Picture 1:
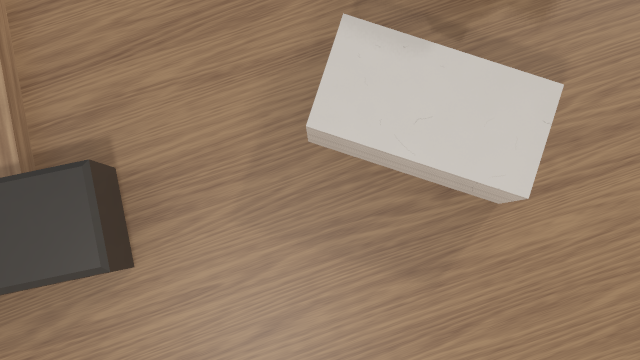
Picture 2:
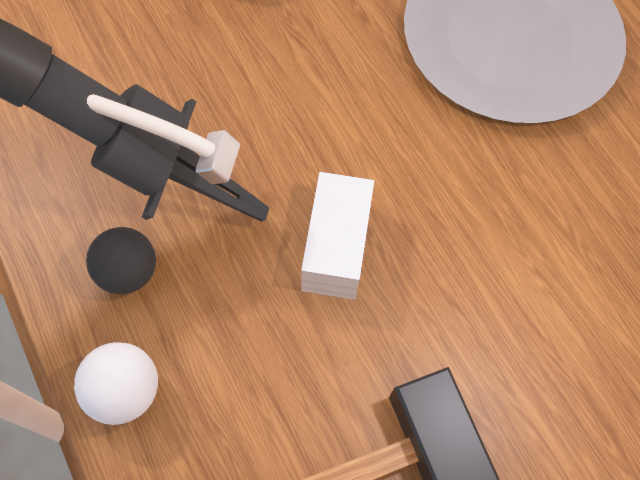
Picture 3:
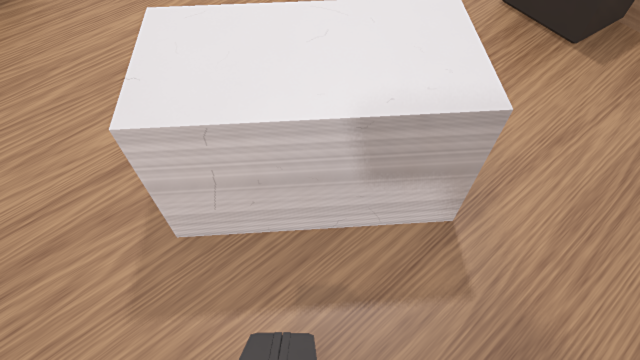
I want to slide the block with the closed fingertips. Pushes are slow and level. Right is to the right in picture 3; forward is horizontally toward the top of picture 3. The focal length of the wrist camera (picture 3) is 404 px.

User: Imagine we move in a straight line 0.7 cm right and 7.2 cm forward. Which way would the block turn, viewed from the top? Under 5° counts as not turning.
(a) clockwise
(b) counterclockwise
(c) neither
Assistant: c

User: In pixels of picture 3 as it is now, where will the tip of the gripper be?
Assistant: (314, 132)

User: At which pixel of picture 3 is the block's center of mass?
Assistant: (311, 122)
